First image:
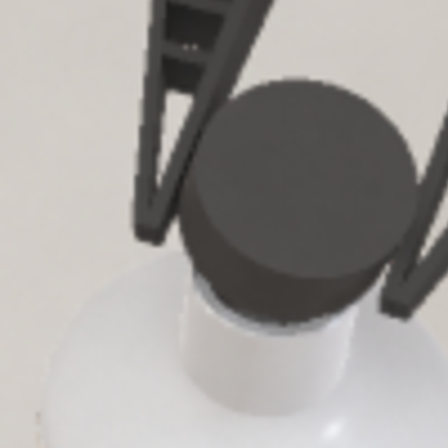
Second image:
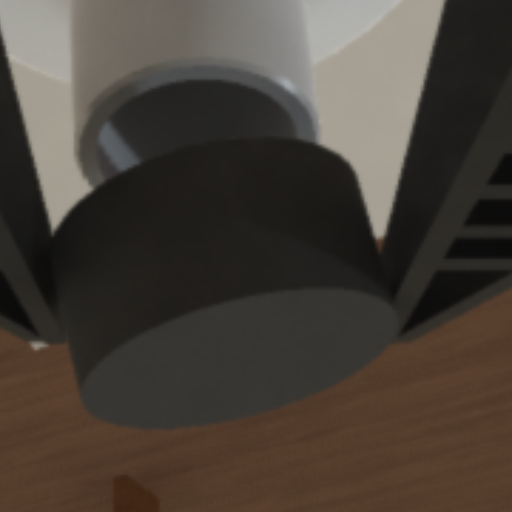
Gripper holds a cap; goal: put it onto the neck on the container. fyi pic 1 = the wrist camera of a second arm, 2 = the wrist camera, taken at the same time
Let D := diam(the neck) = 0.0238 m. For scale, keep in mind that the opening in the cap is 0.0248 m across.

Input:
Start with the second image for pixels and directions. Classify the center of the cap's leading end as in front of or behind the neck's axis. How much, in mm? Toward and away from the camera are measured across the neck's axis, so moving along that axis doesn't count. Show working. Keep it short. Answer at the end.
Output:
The second image: leading end at [204, 226], neck at [197, 152]
The first image: leading end at [284, 222], neck at [275, 268]
Let g be the gap along the axis, d the offset away from the second image's camera, and s the offset to the right in the second image
s ≈ 0.1 mm
In the second image it looks 6.6 mm out along the axis: 0.77 g + 0.63 d = 6.6
In the first image it looks 6.5 mm out along the axis: 0.6 g - 0.79 d - 0.15 s = 6.5
Solving: g = 9.4 mm, d = -1.1 mm
Answer: In front, 1.1 mm
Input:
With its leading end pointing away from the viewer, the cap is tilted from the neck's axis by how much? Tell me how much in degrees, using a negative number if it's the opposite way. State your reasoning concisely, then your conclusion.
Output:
If it were straight, the cap would be seen about 54° from end-on
It's seen about 63° from end-on
Its rear end leans 63 - 54 = 9° away from the viewer, so its leading end points toward the viewer
Answer: -9
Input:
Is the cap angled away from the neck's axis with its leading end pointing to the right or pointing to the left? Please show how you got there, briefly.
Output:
Leading end at [204, 226]
10 mm back along its center line: [229, 324]
If it were straight, that would be at [211, 318]
The difference has a component of 17.7 px to the right
At about 11.04 px/mm, that's 17.7 / 11.04 = 1.6 mm
Its rear end leans asin(1.6 / 10) = 9° that way, so its leading end points to the left
Answer: Left
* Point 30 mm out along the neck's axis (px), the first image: [297, 132]
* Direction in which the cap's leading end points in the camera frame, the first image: [0.00, 0.43, 0.90]
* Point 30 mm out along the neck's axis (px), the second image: [219, 429]
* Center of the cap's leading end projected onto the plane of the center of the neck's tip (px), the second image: [197, 144]
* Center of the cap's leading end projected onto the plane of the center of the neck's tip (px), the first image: [277, 263]
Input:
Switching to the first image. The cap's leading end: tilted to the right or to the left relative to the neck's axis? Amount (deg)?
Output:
Left, 7°
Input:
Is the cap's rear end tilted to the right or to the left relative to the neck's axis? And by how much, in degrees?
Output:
Right, 7°
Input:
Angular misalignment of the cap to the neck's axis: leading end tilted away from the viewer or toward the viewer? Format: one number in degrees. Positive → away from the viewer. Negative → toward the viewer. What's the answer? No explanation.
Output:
11
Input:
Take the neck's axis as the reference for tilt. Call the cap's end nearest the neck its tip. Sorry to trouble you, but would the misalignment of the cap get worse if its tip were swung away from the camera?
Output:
Yes
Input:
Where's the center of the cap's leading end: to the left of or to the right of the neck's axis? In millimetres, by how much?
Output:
Right, 0.2 mm
